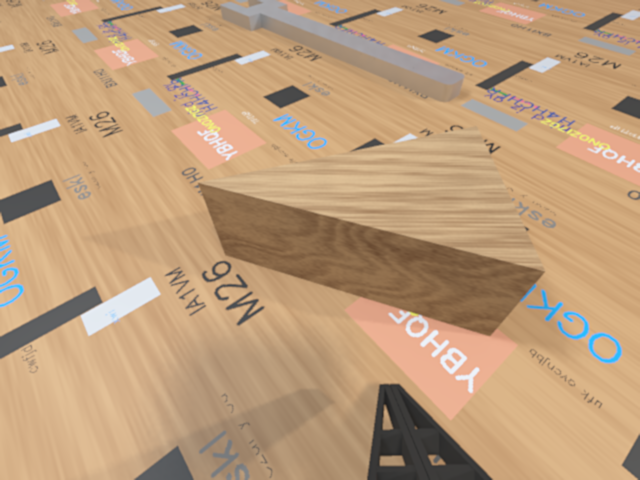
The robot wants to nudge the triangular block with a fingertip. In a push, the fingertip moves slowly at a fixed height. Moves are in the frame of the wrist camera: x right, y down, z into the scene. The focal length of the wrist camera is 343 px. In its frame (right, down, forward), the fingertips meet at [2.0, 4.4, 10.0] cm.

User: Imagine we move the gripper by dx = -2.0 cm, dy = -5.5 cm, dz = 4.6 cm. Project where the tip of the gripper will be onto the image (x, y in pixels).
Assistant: [319, 215]

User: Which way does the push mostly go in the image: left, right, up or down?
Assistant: up

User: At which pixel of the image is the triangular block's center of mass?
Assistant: [391, 225]

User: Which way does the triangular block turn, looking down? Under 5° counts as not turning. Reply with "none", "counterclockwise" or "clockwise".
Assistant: clockwise
